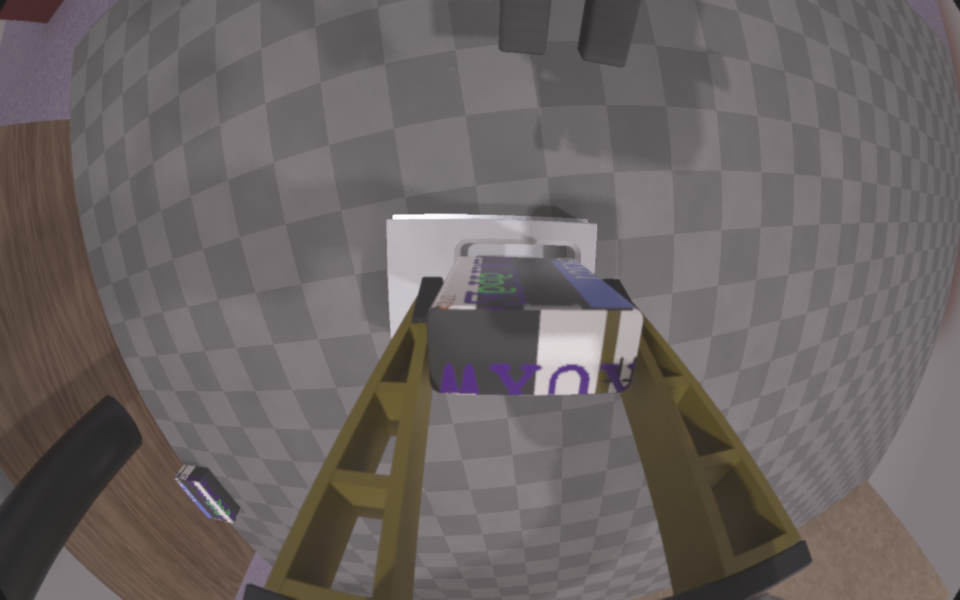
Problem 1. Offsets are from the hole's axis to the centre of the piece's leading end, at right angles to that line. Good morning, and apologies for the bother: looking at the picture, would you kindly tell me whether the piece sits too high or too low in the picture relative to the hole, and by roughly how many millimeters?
Too low, by 2.3 mm

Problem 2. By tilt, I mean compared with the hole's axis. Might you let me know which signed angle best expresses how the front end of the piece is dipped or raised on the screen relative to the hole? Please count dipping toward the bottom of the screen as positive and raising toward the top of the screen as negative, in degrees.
-3°

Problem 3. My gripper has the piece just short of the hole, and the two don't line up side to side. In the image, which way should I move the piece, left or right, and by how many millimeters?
Right, 1.8 mm

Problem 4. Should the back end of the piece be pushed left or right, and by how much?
Right, 2°

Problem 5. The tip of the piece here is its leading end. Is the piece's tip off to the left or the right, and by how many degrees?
The right, 2°

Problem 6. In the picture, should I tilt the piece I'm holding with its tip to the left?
Yes
